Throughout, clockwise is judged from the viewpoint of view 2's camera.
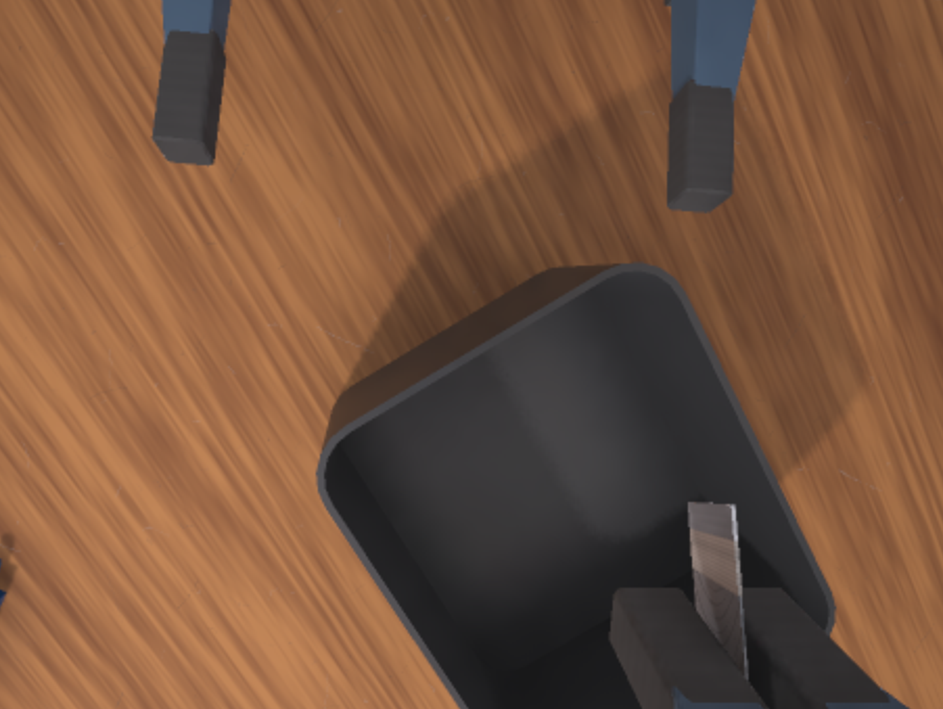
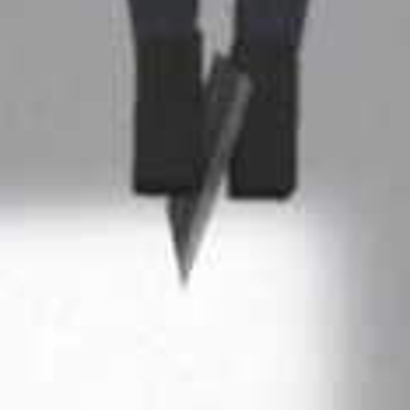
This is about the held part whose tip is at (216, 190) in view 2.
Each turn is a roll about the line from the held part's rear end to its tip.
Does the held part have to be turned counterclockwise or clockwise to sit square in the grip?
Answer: counterclockwise
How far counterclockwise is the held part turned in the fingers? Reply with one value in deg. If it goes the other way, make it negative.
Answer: -15
